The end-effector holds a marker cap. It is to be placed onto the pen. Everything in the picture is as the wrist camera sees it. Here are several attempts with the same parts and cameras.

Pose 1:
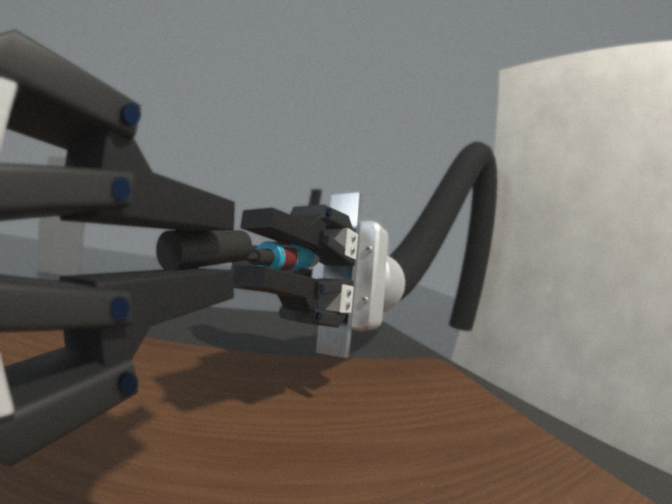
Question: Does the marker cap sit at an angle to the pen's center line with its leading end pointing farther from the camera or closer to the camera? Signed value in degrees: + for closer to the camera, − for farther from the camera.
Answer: 3
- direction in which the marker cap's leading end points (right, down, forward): [0.30, -0.06, 0.95]

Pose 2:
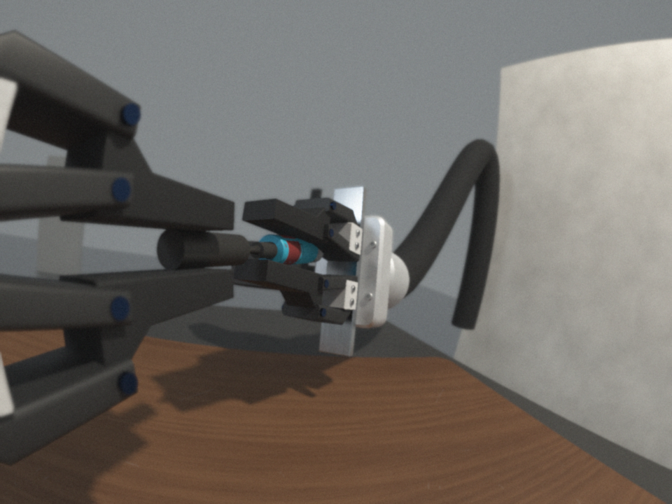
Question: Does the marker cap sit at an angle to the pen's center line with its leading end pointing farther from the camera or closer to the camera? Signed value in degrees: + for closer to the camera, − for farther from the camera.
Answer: 0
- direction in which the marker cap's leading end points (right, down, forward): [0.26, 0.00, 0.97]

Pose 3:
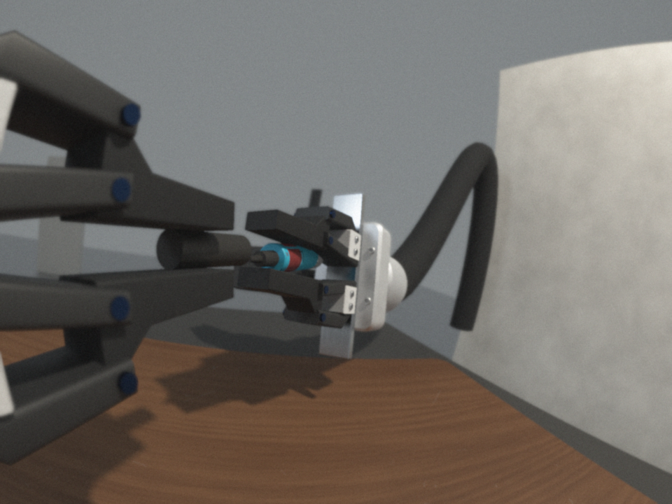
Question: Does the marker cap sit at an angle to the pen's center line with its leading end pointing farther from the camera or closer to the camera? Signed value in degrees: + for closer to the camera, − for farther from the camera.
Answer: 2
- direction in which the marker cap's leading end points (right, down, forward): [0.30, 0.01, 0.96]

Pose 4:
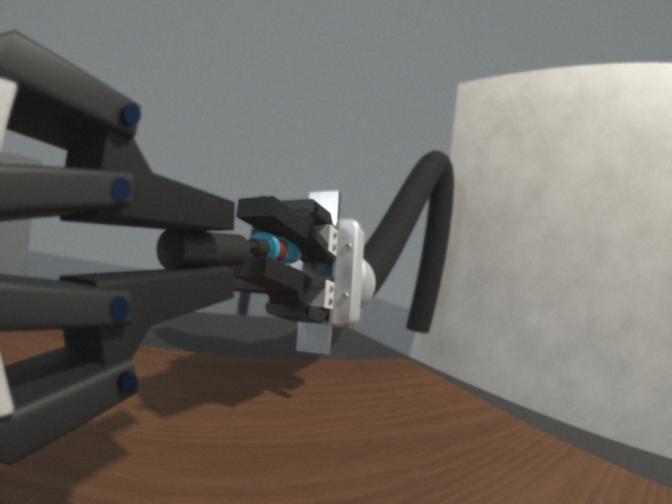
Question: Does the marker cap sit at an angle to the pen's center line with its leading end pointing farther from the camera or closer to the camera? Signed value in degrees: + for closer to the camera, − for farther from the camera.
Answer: 10
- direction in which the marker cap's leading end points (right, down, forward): [0.26, 0.00, 0.97]

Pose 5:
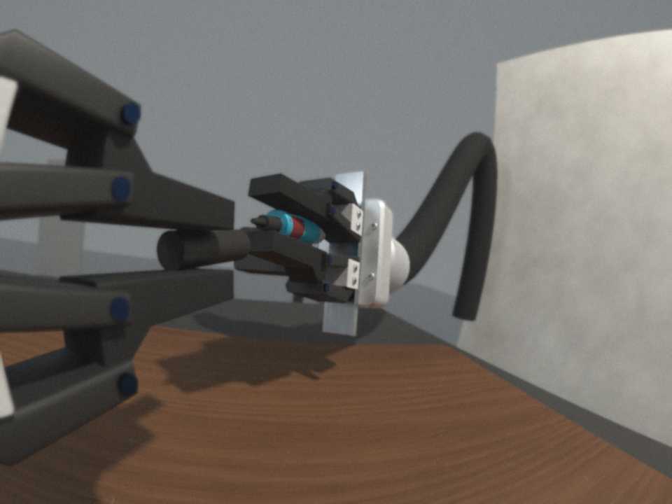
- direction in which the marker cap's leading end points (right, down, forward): [0.26, -0.07, 0.96]

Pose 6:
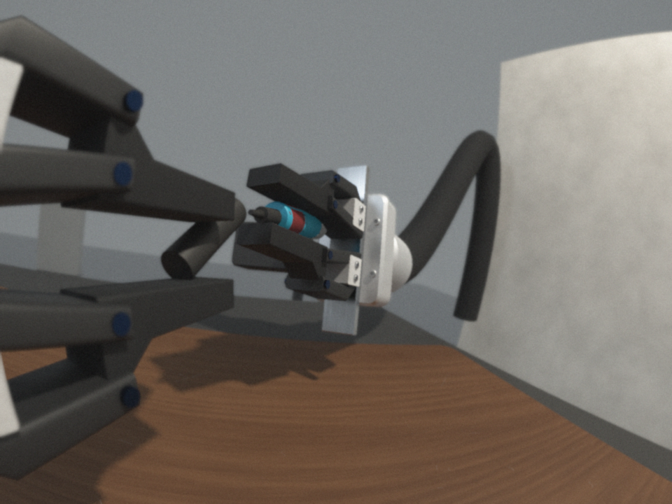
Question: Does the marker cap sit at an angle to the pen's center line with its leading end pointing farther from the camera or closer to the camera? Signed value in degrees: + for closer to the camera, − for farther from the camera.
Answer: -9
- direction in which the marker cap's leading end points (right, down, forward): [0.21, -0.55, 0.81]

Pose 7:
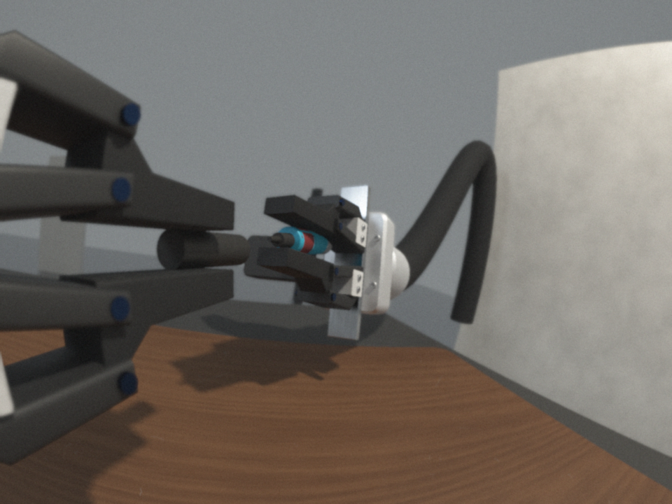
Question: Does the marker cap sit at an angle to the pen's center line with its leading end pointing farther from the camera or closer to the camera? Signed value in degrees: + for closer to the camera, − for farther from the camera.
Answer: 0
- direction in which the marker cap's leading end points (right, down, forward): [0.26, 0.00, 0.97]

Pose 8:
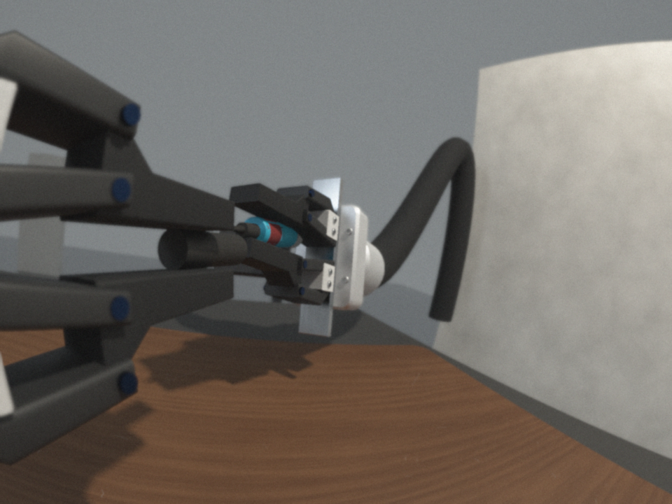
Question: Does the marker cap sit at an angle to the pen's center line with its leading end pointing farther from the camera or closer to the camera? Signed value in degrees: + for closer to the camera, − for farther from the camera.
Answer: 0
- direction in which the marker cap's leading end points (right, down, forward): [0.20, 0.00, 0.98]
